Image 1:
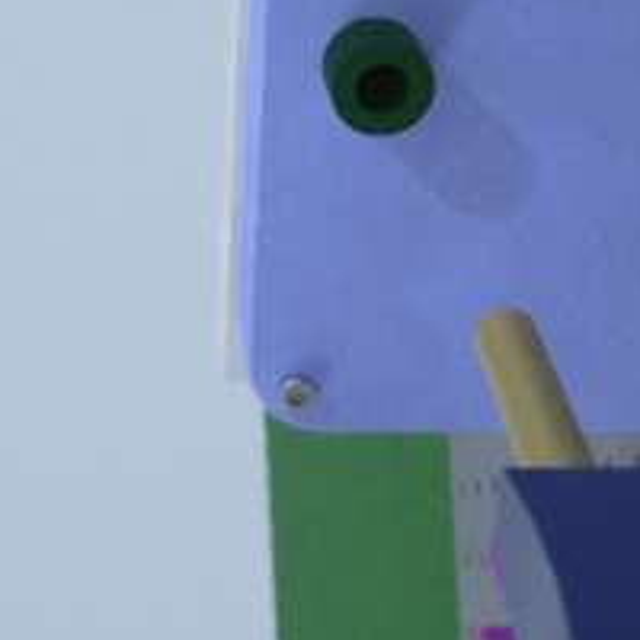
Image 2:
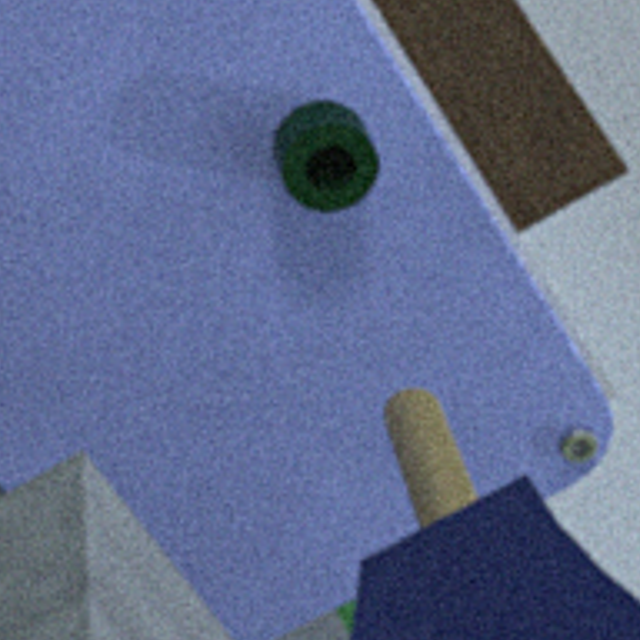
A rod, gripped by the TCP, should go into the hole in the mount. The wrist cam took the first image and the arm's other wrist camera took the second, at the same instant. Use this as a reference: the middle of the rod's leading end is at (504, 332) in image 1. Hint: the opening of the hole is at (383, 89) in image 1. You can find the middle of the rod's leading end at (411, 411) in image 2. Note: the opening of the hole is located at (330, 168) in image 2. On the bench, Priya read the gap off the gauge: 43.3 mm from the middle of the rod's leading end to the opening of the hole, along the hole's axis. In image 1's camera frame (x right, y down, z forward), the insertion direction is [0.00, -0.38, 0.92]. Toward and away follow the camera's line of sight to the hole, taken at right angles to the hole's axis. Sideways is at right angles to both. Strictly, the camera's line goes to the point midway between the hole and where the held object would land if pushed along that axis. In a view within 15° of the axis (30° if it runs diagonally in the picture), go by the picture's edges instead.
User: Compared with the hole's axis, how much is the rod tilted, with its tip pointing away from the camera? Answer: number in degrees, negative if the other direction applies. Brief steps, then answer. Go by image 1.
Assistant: Tip at (504, 332)
10 mm back along its center line: (539, 420)
If it were straight, that would be at (540, 413)
The difference has a component of 6.1 px further from the camera
At about 12.56 px/mm, that's 6.1 / 12.56 = 0.5 mm
Its tail end leans asin(0.5 / 10) = 3° that way, so its tip points nearer to the camera
Answer: -3
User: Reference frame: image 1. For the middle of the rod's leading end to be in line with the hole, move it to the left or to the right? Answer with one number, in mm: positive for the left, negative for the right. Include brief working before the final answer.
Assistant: Tip at (504, 332), hole at (383, 89)
Gap along the axis ≈ 43.3 mm
Pushed straight in, it lands at (397, 91)
Its miss has a component of 11.8 px to the right
Scale that way ≈ 10.55 px/mm
Offset = 11.8 / 10.55 = 1.1 mm
Answer: +1.1
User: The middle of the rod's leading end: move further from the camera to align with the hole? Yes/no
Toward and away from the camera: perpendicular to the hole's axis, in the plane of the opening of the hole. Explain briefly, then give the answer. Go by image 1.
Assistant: Image 1: tip at (504, 332), hole at (383, 89)
Image 2: tip at (411, 411), hole at (330, 168)
Let g be the gap along the axis, d the offset away from image 1's camera, and s the offset to the right in image 1
s ≈ 1.1 mm
In image 1 it looks 19.3 mm out along the axis: 0.43 g + 0.9 d - 0.01 s = 19.3
In image 2 it looks 19.4 mm out along the axis: 0.45 g - 0.73 d + 0.52 s = 19.4
Solving: g = 43.2 mm, d = 0.8 mm
Answer: no
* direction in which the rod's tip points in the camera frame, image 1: [0.00, -0.43, 0.90]
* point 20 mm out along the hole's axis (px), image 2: (368, 261)
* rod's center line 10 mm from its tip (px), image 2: (438, 486)
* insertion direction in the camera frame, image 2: [0.00, -0.38, 0.92]
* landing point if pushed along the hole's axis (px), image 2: (318, 173)
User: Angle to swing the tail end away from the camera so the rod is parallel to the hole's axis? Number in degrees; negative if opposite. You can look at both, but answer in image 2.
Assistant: +3
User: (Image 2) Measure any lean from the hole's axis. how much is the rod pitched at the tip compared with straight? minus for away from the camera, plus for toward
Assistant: -3°
